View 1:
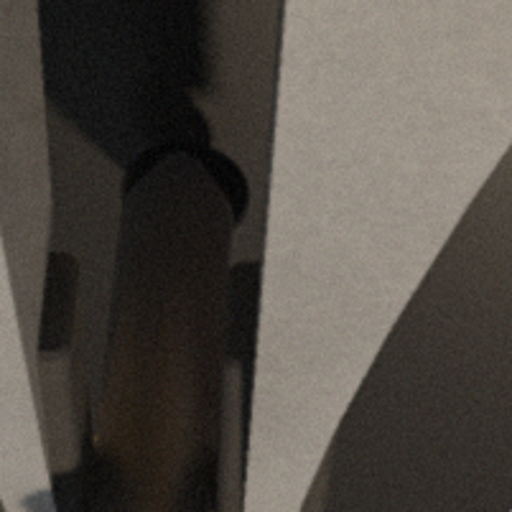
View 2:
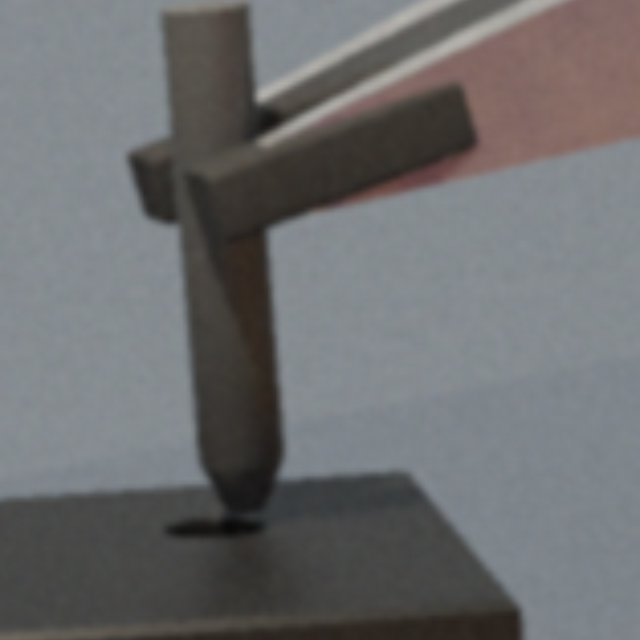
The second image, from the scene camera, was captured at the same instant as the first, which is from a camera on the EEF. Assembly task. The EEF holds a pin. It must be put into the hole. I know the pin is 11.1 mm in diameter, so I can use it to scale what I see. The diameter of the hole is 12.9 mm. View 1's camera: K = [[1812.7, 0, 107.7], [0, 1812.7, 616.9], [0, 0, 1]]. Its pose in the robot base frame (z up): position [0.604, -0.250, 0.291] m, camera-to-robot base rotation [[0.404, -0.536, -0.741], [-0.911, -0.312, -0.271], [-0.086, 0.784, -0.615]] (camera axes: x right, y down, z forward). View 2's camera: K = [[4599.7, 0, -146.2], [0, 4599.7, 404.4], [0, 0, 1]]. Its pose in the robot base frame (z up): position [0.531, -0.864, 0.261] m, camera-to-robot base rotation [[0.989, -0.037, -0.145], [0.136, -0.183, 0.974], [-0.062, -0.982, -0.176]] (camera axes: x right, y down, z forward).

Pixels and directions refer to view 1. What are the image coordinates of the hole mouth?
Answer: (184, 195)
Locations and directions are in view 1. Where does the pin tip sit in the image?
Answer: (180, 172)
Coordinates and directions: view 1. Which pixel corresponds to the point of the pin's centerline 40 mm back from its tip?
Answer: (155, 472)
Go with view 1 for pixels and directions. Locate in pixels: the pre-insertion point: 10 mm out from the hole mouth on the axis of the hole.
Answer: (178, 259)
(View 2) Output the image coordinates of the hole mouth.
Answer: (215, 527)
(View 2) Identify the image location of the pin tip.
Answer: (246, 509)
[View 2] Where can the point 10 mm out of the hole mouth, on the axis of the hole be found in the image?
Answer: (212, 449)
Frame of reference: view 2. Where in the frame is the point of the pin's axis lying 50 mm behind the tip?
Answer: (214, 119)
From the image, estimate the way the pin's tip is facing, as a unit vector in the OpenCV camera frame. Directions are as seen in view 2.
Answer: [0.10, 0.98, 0.19]
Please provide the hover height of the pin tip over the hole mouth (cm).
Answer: 0.2 cm
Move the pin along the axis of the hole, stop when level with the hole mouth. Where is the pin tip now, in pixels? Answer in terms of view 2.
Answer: (246, 522)
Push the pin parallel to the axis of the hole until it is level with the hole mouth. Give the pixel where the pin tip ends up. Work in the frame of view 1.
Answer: (181, 161)
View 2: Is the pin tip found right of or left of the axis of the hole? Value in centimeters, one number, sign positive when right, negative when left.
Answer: 0.4
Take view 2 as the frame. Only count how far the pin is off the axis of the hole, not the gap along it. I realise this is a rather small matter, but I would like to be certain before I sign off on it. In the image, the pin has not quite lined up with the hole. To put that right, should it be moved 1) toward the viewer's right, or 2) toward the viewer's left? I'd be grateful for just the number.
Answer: 2
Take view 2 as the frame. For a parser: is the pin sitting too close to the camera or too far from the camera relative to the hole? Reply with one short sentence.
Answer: It is too far from the camera.
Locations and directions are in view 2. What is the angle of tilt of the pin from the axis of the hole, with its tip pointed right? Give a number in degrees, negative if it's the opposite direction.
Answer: 2
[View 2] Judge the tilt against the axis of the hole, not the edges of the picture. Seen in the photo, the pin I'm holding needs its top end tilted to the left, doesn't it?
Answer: No
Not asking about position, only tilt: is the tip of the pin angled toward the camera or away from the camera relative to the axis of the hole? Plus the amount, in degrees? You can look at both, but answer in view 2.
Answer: Away, 1 deg
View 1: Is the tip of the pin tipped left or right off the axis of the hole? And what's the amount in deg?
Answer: Left, 1 deg
